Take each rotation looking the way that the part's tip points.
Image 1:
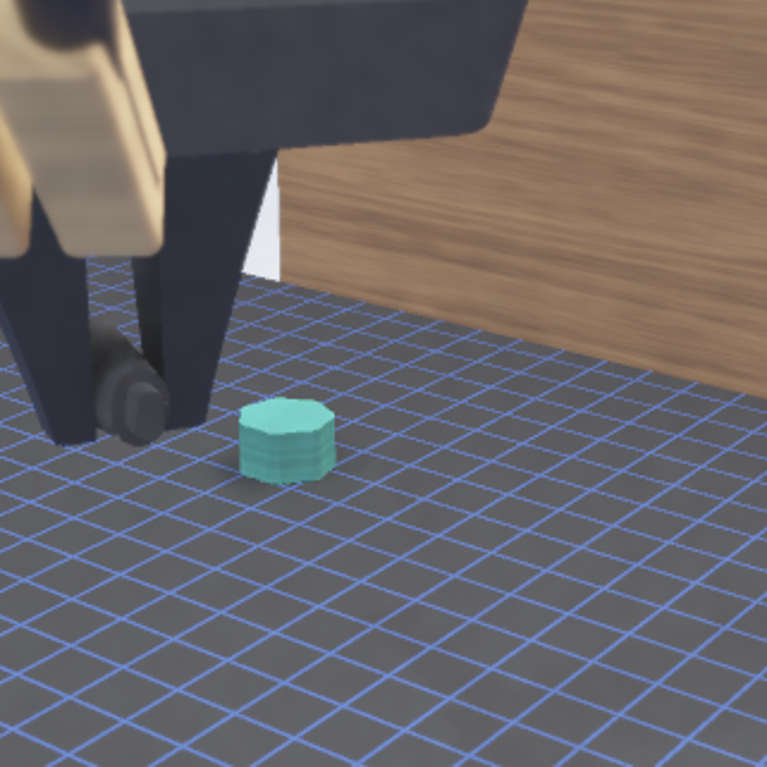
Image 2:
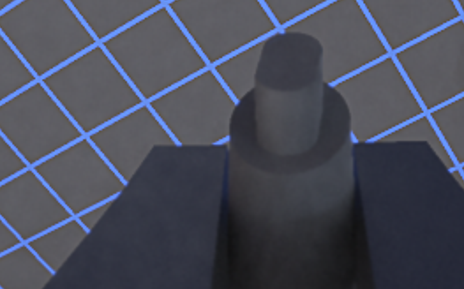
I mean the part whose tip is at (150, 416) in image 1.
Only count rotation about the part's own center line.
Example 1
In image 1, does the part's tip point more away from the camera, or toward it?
toward
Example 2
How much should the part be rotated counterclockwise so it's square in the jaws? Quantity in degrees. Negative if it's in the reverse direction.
-8
